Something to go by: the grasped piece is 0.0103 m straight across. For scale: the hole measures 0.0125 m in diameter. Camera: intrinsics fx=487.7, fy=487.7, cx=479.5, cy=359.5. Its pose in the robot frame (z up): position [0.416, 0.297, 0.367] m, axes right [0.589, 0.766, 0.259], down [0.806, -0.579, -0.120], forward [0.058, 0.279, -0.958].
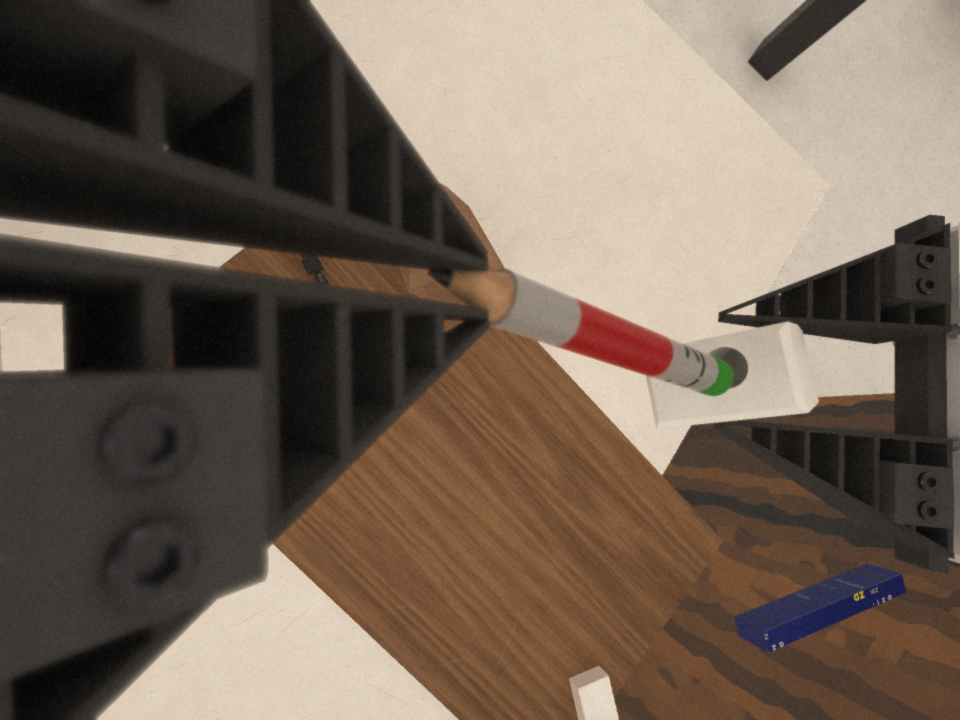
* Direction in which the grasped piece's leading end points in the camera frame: [0.77, 0.20, 0.60]

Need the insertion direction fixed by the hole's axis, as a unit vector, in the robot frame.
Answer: [0.40, 0.71, -0.58]
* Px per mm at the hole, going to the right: 3.7
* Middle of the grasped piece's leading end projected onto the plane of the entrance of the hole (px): (727,376)

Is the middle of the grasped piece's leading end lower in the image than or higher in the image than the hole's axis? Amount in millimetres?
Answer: Lower, 2 mm

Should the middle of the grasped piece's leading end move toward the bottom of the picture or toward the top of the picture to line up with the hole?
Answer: Up
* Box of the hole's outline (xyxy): [702, 347, 748, 389]

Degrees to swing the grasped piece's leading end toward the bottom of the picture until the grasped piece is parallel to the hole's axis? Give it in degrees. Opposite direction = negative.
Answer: -12.6

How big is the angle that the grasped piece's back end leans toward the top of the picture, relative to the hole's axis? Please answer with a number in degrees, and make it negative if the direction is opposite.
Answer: 12.6
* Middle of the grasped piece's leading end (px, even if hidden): (716,378)
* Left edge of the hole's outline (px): (702,367)
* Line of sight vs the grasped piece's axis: 27.7°
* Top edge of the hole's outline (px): (724,347)
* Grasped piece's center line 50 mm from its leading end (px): (602,336)

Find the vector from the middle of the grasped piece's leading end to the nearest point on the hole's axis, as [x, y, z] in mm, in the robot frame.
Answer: [-2.2, 1.0, -0.2]
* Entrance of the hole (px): (724,368)

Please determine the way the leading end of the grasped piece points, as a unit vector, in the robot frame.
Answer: [0.65, 0.64, -0.40]

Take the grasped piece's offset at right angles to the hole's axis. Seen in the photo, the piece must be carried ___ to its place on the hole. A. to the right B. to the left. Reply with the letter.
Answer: B

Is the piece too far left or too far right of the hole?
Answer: right

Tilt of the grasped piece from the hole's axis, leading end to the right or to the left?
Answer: Right

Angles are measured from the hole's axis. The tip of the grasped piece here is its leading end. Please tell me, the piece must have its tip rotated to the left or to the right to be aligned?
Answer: To the left.
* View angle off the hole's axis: 12.3°
